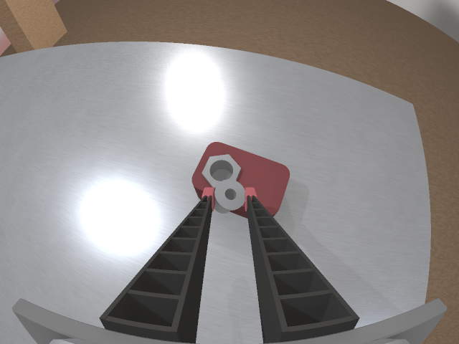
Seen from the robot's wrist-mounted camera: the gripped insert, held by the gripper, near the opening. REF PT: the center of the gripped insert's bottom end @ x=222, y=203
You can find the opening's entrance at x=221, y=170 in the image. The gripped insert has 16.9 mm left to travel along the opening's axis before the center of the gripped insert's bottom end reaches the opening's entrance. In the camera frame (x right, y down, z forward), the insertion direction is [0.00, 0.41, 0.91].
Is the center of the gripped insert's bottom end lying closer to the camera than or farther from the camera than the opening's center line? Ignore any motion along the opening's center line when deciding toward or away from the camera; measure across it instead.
closer
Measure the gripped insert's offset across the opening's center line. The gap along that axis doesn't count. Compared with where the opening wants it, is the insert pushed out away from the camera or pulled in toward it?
Pulled in
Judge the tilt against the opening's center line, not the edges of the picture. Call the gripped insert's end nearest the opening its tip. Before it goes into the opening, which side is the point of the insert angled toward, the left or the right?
It's angled toward the left.
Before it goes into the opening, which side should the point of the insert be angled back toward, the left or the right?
It should be angled back toward the right.
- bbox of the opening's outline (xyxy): [209, 159, 233, 181]
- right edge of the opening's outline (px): x=233, y=169
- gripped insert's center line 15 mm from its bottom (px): x=228, y=197
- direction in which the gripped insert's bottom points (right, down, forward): [-0.27, 0.40, 0.88]
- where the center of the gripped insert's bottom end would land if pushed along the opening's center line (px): x=223, y=208
